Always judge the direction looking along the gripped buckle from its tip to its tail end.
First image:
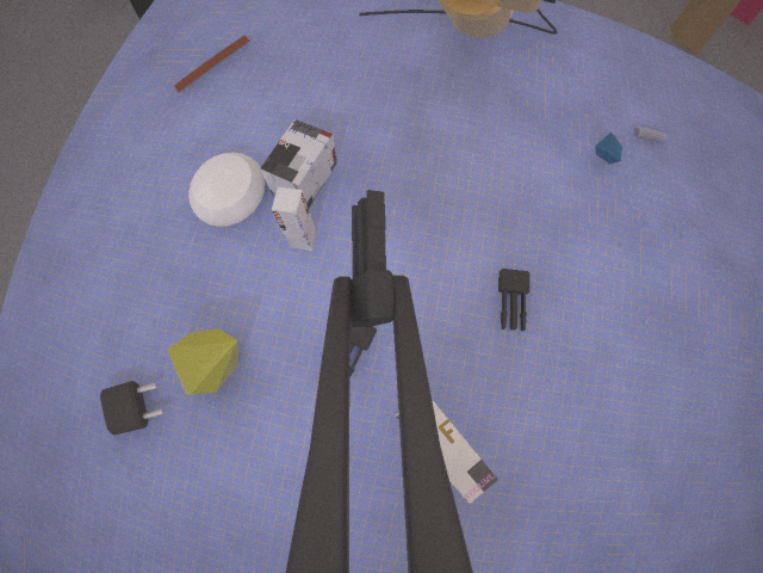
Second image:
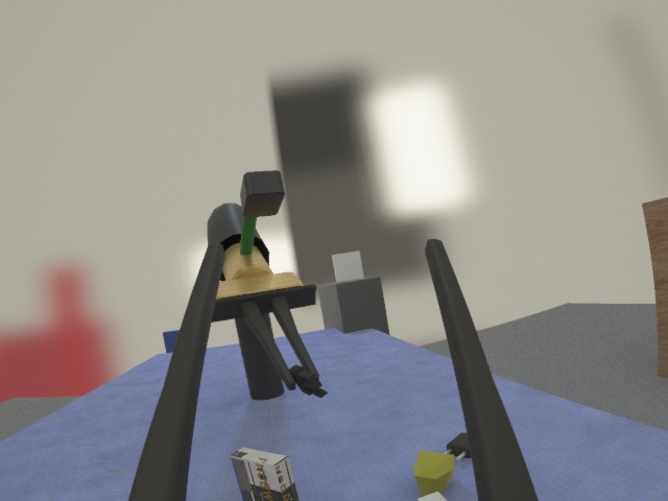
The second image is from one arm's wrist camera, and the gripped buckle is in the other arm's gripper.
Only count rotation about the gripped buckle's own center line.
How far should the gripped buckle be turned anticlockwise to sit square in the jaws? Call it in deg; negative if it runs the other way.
-22
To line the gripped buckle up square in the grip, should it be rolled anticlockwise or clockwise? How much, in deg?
Clockwise, 22°
